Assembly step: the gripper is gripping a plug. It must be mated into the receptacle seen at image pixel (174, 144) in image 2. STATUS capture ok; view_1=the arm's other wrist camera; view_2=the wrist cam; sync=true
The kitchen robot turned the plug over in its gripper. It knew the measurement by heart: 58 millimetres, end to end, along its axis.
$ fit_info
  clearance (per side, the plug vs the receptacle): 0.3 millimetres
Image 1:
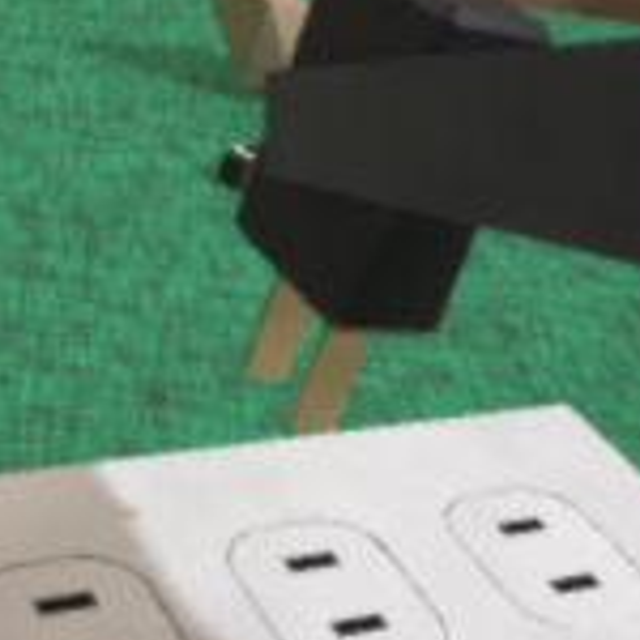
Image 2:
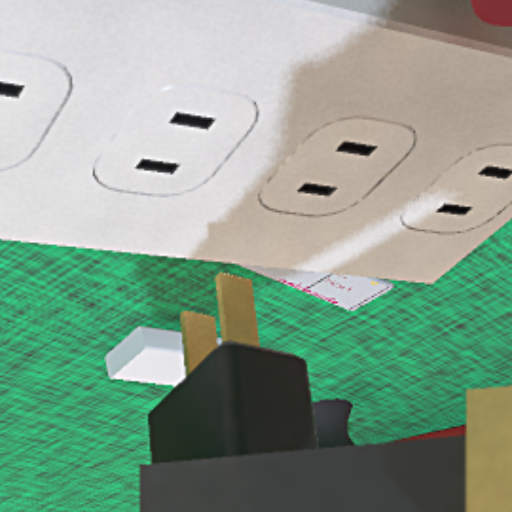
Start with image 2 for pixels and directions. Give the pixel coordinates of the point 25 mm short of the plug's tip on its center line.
(228, 424)
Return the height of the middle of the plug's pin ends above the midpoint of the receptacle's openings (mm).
24 mm
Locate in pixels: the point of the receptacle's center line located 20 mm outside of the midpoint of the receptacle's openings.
(199, 244)
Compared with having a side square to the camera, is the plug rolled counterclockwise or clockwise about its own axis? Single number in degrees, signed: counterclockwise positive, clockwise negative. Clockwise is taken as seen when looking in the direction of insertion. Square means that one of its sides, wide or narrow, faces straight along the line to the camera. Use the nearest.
-33
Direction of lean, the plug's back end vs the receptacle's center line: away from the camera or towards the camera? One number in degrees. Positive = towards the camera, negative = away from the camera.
+5
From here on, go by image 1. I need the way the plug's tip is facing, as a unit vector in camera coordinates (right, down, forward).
[-0.32, 0.91, 0.27]
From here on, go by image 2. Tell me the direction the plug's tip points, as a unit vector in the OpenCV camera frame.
[-0.07, -0.91, 0.41]
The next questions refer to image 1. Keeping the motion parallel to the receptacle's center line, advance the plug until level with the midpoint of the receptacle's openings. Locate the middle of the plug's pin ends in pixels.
(249, 554)
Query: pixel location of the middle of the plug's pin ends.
(285, 401)
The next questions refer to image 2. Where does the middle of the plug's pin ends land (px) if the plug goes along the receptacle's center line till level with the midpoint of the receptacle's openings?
(186, 182)
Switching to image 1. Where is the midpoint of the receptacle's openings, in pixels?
(335, 592)
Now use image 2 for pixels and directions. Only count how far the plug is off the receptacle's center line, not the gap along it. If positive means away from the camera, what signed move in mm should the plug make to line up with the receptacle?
-12 mm
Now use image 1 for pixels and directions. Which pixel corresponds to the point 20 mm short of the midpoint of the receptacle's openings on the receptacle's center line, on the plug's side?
(368, 462)
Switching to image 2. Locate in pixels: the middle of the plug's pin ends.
(214, 296)
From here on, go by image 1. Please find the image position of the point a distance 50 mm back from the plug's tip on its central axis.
(420, 38)
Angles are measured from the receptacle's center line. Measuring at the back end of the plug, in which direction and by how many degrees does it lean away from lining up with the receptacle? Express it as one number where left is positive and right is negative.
-7°
